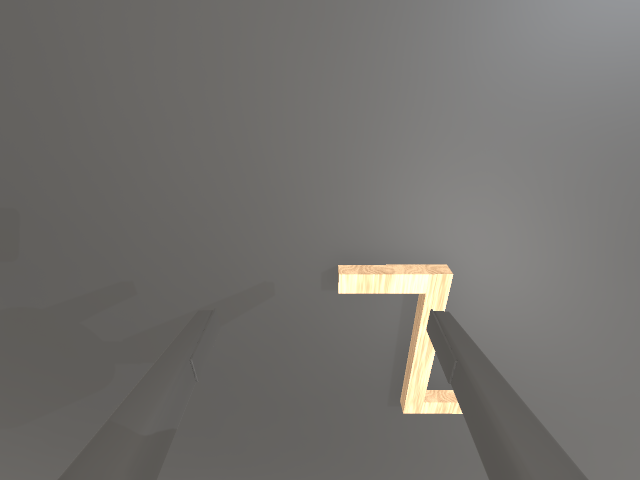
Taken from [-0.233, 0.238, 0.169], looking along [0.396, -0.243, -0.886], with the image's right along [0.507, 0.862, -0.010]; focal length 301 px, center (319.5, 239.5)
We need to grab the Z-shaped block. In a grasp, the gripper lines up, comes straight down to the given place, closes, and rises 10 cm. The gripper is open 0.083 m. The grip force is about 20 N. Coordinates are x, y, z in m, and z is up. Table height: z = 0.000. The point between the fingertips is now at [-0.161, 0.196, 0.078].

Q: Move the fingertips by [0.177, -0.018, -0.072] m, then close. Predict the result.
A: A finger hits the Z-shaped block on the way in.

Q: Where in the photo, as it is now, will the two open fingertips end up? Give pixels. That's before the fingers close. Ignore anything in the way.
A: [359, 405] and [457, 405]
